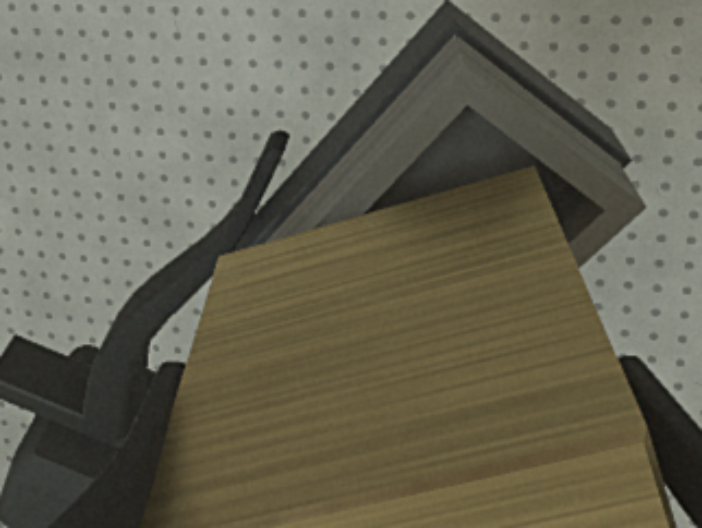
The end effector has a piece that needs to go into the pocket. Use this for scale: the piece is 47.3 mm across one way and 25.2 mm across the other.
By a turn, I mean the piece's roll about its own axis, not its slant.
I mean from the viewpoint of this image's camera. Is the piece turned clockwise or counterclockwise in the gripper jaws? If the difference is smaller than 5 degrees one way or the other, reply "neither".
Counterclockwise

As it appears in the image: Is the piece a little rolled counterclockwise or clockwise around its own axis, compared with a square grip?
Counterclockwise

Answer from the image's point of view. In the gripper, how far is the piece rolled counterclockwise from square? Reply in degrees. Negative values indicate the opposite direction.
19
